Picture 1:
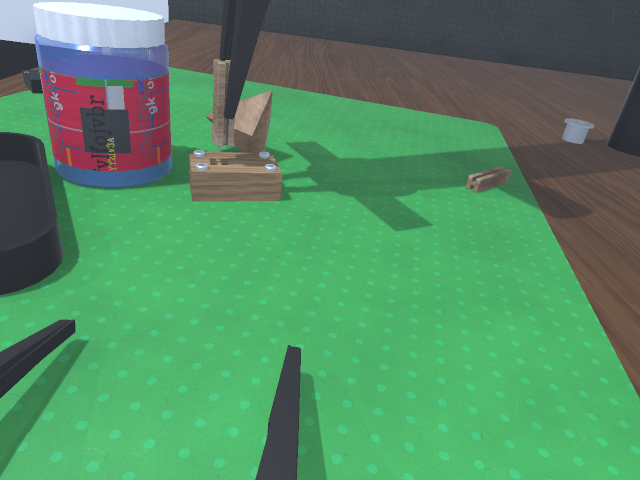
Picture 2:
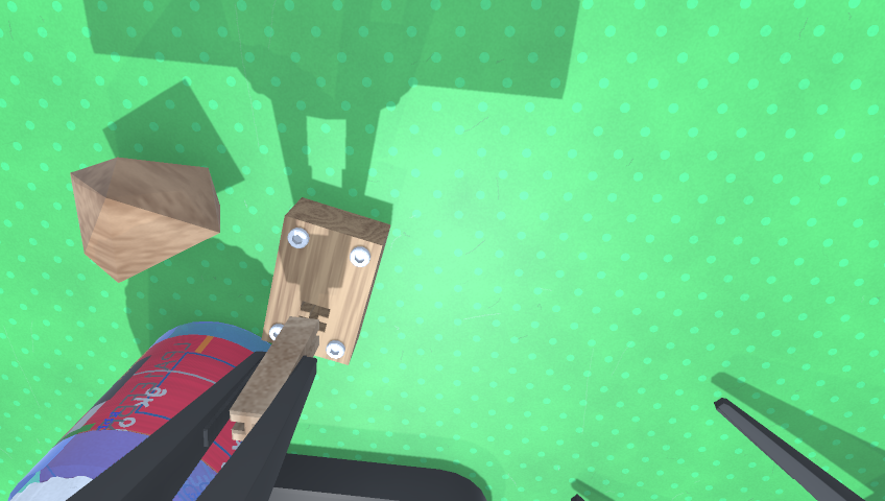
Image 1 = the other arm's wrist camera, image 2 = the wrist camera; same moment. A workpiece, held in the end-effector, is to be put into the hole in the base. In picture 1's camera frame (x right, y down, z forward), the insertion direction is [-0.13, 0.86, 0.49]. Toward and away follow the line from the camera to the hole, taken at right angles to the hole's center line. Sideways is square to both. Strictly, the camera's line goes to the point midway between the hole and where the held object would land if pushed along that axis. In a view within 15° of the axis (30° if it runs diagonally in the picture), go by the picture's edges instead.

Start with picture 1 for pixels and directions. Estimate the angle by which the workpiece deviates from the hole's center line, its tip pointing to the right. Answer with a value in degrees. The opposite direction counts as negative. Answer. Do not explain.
0
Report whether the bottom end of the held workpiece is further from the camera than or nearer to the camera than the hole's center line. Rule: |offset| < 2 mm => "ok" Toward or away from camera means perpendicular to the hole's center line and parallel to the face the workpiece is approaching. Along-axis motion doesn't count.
ok
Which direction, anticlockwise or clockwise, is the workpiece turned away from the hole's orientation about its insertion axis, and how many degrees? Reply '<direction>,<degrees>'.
anticlockwise,12
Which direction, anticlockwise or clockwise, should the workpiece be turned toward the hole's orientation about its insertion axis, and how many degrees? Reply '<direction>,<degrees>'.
clockwise,12
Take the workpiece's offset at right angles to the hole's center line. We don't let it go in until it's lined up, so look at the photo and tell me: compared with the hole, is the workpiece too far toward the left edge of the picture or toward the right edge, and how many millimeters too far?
Toward the right edge, 1.9 mm
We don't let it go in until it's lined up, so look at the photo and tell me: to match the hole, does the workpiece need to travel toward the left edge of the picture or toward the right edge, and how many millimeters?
Toward the left edge, 1.9 mm
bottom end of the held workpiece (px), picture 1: (222, 144)
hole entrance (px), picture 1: (218, 161)
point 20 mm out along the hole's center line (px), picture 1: (219, 125)
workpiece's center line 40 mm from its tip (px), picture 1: (225, 66)
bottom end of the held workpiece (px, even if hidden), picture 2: (305, 329)
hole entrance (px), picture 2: (313, 317)
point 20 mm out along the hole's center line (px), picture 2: (293, 354)
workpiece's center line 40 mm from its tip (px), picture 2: (252, 422)
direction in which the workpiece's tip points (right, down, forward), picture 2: [0.08, -0.42, 0.91]
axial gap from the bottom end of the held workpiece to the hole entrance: 9.8 mm
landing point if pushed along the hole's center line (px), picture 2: (314, 312)
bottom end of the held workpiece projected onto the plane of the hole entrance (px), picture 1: (222, 161)
